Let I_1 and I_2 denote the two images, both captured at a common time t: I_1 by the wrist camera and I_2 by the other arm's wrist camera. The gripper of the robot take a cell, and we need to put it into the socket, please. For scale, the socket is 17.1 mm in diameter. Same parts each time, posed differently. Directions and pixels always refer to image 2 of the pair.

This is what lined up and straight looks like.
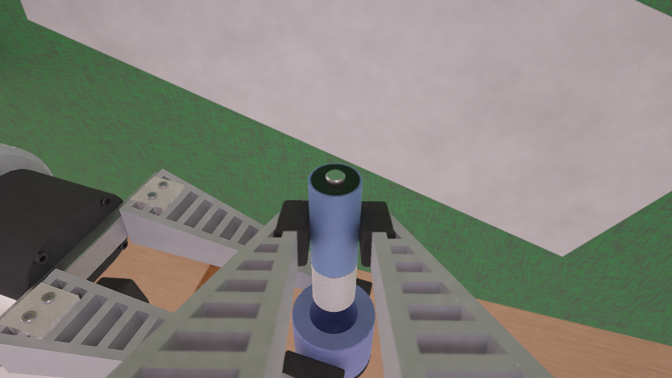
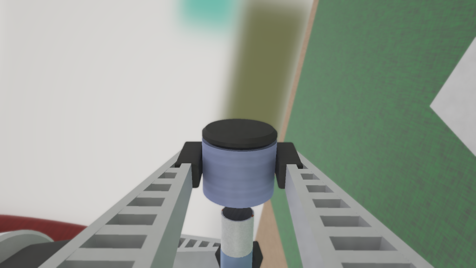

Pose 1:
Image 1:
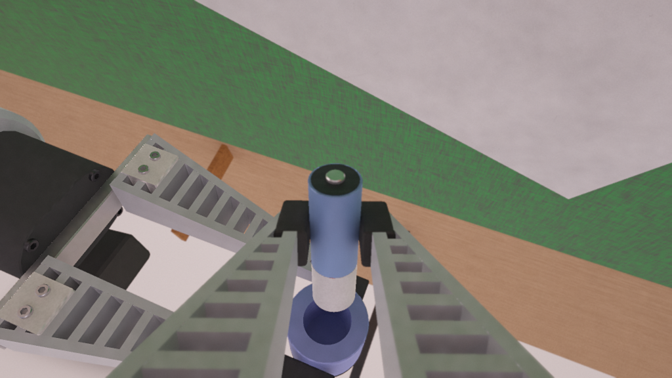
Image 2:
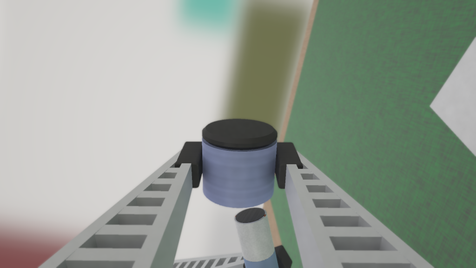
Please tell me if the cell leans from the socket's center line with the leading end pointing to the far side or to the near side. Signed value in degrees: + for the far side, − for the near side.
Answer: 7
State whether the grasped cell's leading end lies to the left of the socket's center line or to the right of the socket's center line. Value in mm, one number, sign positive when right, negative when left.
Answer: 5
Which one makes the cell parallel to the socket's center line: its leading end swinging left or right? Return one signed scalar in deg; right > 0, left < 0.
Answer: 14
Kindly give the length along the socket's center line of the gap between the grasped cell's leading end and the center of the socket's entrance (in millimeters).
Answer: 12

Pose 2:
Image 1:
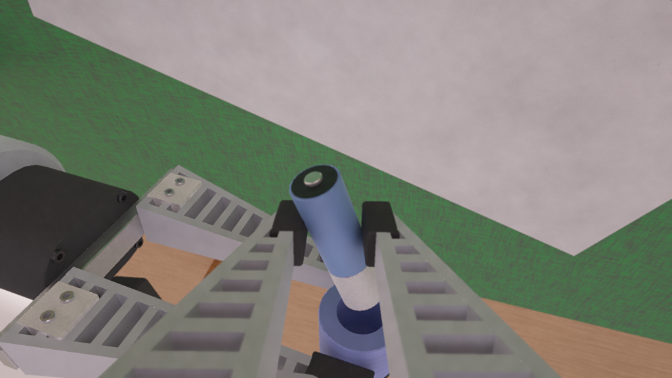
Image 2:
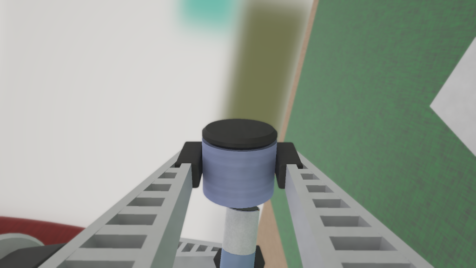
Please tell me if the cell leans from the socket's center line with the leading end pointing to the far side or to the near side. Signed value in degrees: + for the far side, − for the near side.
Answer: 17
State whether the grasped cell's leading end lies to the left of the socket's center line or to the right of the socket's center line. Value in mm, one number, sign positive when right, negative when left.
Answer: 2
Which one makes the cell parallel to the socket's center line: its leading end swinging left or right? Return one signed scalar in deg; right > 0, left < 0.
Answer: -4
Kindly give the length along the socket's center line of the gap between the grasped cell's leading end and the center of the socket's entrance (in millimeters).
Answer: 8

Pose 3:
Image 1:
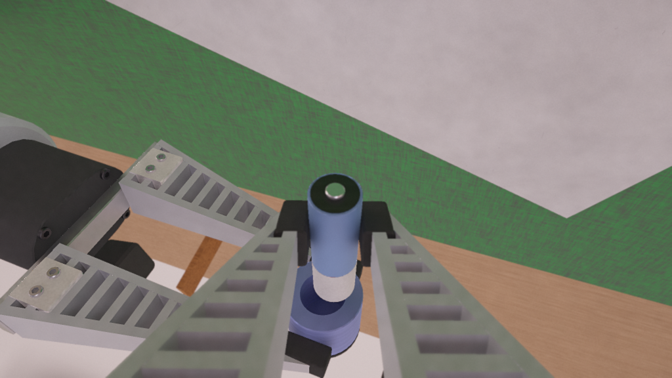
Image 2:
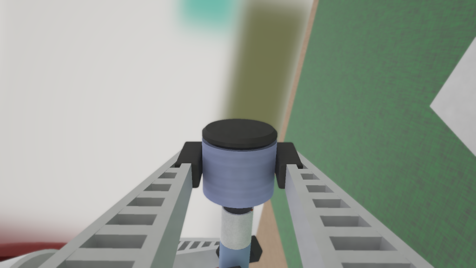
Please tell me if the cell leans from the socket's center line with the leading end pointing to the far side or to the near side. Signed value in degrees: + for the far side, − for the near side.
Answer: -1
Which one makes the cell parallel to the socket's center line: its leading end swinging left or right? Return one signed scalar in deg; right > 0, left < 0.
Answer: -2
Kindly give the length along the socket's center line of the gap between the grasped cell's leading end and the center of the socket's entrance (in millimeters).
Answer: 10

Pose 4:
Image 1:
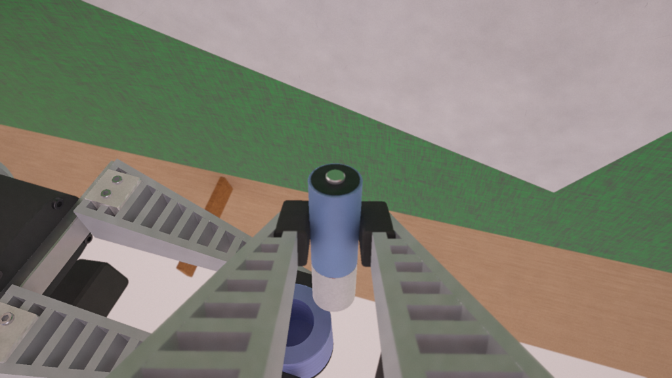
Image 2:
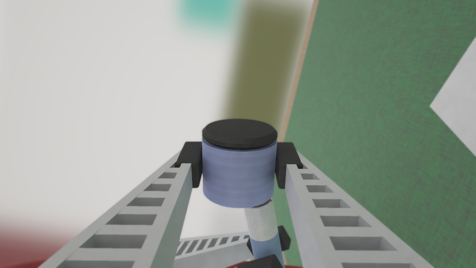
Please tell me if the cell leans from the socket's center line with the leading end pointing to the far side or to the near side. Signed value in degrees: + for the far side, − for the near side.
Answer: 1
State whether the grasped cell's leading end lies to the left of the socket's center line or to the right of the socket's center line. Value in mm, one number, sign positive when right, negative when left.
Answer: 9
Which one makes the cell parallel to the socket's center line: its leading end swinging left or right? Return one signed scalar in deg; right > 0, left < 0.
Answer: 12
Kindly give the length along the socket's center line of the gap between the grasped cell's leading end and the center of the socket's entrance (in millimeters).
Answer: 13
